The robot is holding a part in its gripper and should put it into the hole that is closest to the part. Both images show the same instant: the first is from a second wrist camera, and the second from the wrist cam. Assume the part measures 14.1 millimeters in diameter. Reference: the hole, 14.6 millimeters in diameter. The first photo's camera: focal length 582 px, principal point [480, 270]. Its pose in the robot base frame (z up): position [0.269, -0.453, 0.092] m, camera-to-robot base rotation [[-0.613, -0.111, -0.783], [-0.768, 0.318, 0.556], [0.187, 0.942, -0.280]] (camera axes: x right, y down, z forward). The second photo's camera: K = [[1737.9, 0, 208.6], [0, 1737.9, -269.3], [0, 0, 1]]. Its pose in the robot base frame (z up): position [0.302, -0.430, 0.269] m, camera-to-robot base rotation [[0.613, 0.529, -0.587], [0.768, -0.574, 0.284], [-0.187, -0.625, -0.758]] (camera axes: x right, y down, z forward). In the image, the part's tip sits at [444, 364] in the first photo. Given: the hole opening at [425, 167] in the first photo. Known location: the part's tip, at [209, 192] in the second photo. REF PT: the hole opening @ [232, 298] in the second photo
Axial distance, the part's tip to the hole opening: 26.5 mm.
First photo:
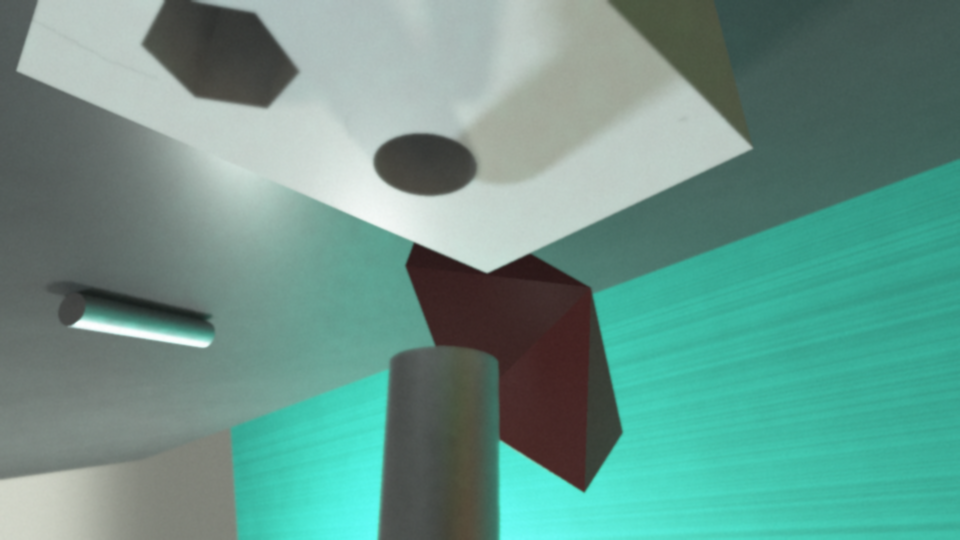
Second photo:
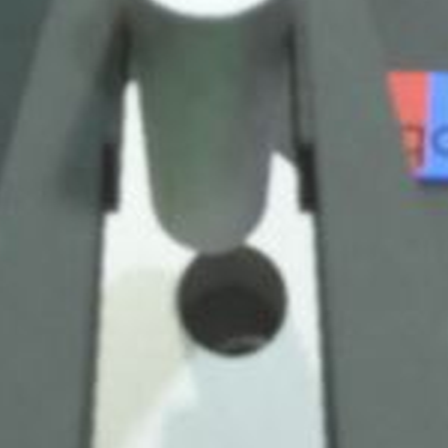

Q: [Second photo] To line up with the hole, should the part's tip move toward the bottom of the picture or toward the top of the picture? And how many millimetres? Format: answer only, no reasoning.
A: Down, 6.9 mm

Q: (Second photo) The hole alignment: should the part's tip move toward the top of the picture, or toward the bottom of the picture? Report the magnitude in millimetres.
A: Down, 6.9 mm

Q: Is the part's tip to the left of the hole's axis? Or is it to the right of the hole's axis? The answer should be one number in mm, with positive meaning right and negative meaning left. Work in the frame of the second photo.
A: -3.0

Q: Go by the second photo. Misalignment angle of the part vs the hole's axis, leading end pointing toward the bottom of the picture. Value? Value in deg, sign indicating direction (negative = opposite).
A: 0
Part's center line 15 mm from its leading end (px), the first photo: [440, 486]
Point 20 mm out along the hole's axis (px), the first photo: [418, 297]
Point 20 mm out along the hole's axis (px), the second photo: [234, 264]
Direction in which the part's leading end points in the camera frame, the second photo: [0.00, 0.49, 0.87]
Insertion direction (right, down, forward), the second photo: [0.00, 0.49, 0.87]
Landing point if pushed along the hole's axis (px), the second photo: [209, 244]
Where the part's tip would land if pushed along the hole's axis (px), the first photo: [449, 194]
